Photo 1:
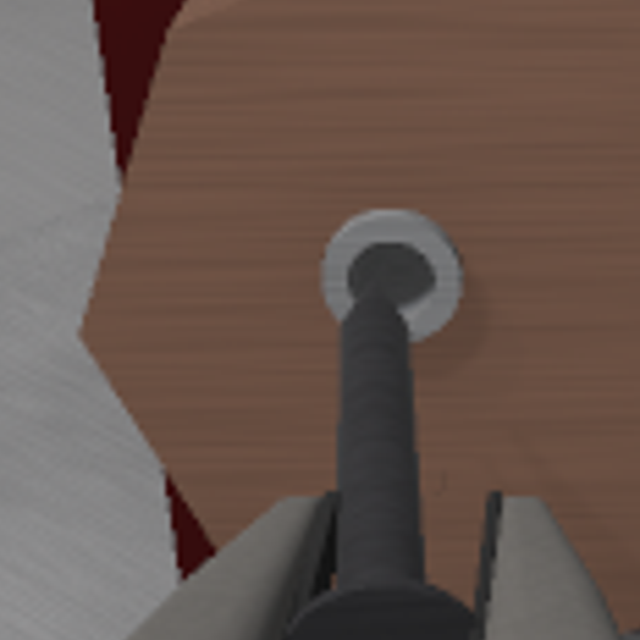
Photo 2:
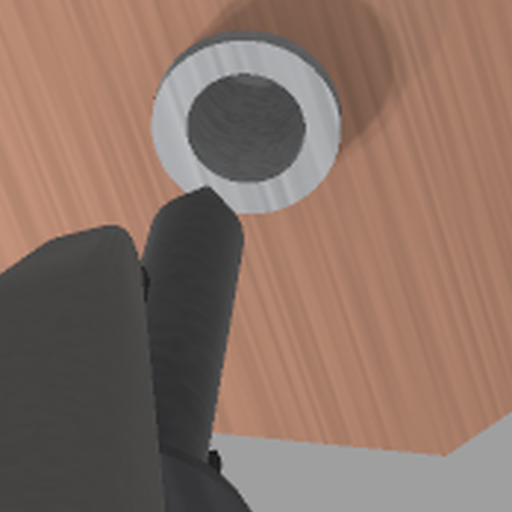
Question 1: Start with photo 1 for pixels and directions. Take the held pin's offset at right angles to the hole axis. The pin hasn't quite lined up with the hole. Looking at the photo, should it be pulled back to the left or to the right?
It should be pulled back to the right.
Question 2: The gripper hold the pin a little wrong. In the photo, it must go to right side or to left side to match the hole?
Right side
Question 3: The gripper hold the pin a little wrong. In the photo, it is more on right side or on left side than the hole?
Left side
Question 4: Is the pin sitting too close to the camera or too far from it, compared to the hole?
Too close
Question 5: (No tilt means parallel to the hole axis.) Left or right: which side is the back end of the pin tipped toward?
Right
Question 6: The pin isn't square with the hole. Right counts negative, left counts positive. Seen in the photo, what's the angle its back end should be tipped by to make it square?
5.0°
